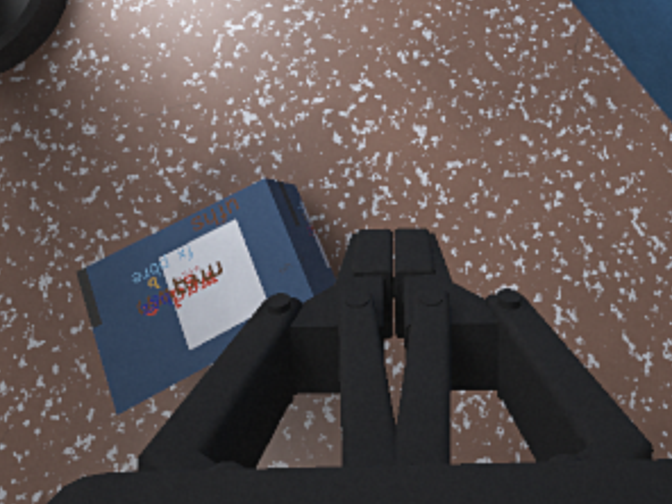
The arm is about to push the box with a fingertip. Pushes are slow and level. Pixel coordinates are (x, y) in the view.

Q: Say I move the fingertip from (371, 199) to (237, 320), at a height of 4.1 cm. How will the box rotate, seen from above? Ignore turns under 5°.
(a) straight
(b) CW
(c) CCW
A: b
